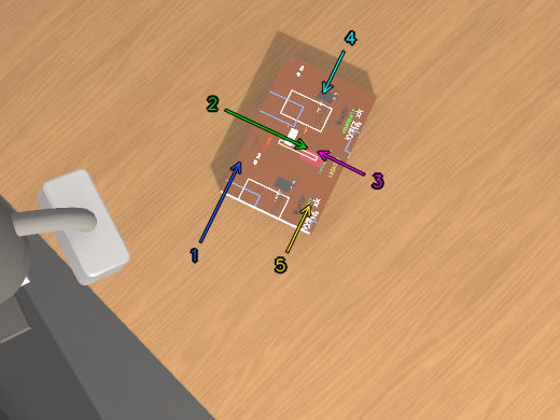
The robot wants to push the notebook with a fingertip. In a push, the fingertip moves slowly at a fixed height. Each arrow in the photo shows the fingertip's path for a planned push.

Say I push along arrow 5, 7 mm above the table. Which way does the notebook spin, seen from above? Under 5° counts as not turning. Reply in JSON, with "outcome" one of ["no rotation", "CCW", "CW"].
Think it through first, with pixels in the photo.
The push goes from (287, 251) to (309, 206).
In the photo, it goes mostly up.
The center of mass is at (299, 144).
The push's line passes right of the center of mass.
Pushing up, right of the center of mass, turns it counterclockwise.
Answer: {"outcome": "CCW"}
